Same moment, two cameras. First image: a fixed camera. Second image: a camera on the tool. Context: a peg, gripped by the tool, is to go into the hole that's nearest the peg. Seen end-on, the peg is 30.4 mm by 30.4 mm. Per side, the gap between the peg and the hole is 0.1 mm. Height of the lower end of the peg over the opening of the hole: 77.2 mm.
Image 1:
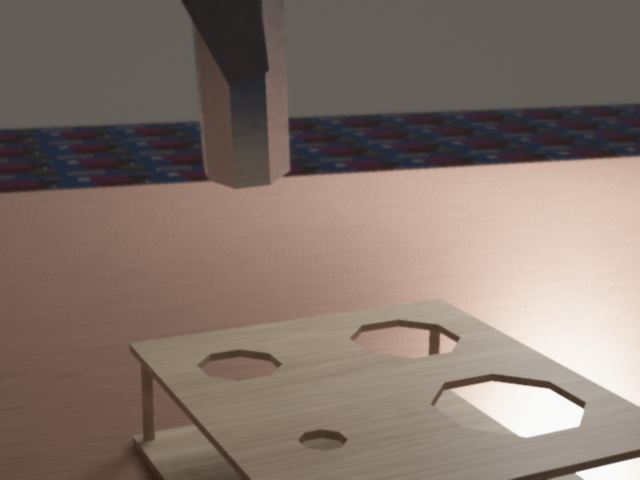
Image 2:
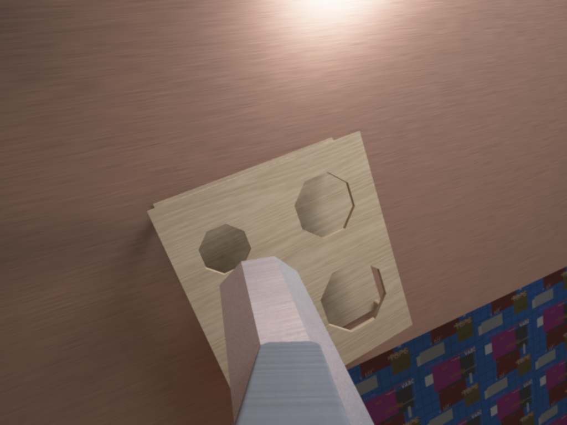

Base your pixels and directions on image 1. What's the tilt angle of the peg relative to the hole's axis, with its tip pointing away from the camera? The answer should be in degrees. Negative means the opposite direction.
+17
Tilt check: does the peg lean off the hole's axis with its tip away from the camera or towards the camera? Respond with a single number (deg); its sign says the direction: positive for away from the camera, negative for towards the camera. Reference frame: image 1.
+17
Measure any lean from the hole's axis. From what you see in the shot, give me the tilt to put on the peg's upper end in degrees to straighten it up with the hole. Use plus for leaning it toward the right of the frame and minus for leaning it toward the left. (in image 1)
3°
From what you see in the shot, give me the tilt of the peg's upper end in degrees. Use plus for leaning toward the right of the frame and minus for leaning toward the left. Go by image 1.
-3°
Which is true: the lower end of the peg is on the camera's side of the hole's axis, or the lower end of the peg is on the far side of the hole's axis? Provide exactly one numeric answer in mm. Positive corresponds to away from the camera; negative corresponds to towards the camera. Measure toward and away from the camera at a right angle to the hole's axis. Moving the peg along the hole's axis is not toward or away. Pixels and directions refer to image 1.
+1.9
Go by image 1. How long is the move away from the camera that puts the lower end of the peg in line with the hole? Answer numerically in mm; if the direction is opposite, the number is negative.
-1.9
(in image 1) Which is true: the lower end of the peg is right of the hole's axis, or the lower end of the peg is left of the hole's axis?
right
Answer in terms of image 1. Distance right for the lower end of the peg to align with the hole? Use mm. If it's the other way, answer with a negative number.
-3.0
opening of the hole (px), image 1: (239, 364)
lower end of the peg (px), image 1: (246, 167)
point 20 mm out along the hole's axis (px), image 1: (239, 315)
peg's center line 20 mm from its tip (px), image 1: (243, 118)
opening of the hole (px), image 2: (225, 249)
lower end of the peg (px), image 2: (260, 291)
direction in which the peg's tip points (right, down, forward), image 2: [-0.25, -0.41, 0.88]
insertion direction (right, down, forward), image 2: [-0.32, -0.13, 0.94]
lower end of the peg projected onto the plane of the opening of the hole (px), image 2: (230, 246)
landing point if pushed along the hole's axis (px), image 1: (247, 362)
